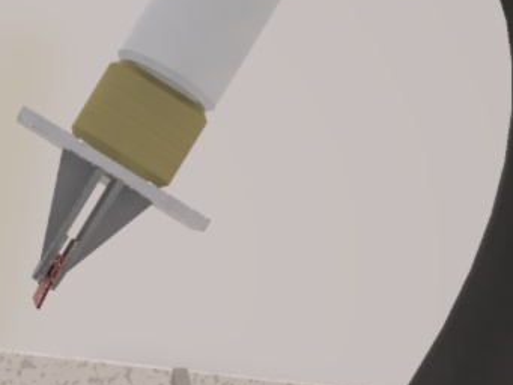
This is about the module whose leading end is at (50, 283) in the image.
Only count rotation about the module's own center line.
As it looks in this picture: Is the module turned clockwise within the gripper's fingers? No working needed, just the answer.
No

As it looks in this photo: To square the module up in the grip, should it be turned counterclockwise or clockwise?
Clockwise
